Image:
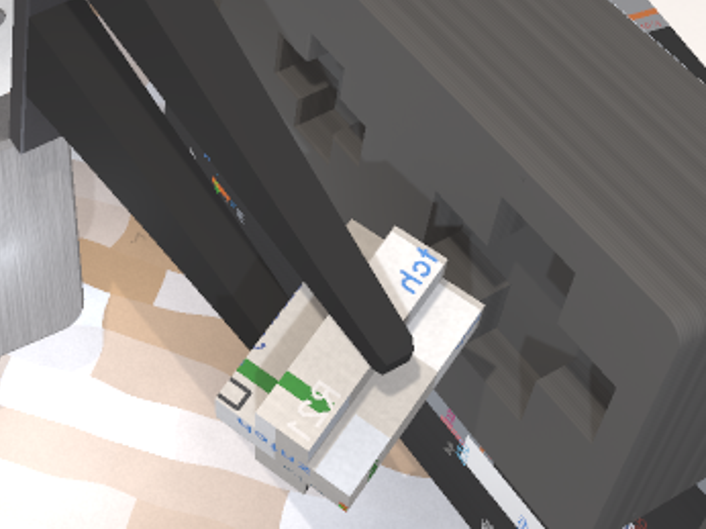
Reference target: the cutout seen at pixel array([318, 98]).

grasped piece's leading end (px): (414, 272)
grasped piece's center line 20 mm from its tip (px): (345, 366)
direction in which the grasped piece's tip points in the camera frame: [0.63, -0.70, 0.34]
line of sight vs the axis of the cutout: 64°
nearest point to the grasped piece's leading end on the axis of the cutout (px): (275, 118)
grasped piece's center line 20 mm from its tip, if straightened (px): (314, 323)
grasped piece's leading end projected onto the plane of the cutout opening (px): (460, 249)
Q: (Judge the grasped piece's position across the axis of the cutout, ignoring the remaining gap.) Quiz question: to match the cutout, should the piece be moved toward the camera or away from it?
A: Away from it
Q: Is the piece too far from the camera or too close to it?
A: Too close to the camera, by 22 mm.
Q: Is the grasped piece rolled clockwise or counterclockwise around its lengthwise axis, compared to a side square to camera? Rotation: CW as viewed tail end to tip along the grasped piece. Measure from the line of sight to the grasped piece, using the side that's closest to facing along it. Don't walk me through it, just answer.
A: counterclockwise
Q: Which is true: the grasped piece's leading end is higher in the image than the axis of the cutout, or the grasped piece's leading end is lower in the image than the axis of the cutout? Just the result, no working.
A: lower
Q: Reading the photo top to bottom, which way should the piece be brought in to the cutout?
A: Toward the top
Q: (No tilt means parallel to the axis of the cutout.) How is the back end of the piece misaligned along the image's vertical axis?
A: Tilted down
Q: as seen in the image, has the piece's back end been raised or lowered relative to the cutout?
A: it's been lowered.
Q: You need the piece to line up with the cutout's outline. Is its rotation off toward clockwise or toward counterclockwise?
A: It's off toward clockwise.
